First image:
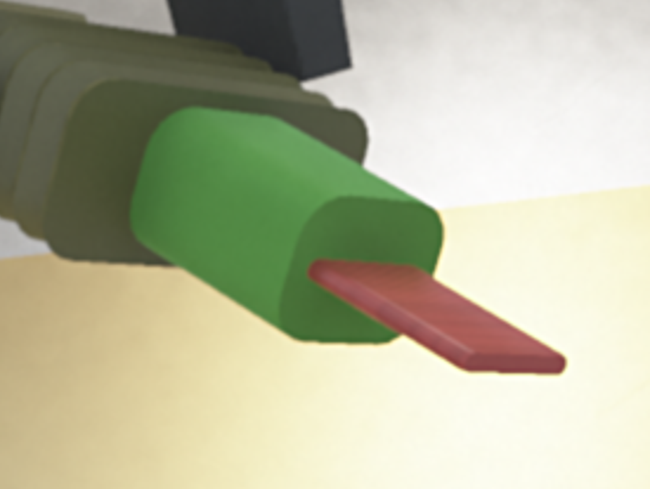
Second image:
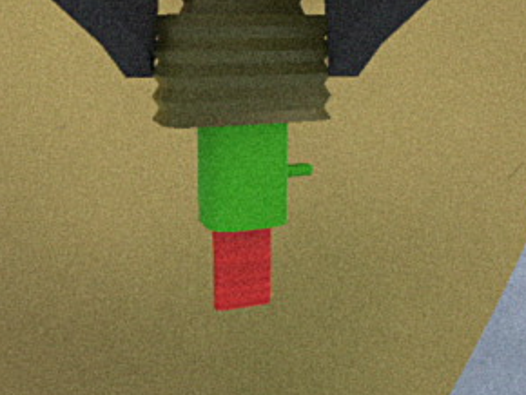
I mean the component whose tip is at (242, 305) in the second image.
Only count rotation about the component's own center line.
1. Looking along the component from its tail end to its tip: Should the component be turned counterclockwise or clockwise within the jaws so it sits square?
Clockwise
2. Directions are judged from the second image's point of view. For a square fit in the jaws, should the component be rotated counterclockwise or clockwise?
Clockwise
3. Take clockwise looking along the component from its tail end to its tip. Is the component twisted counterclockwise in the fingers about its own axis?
Yes
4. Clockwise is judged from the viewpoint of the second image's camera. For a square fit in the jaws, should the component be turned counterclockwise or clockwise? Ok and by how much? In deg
20° clockwise
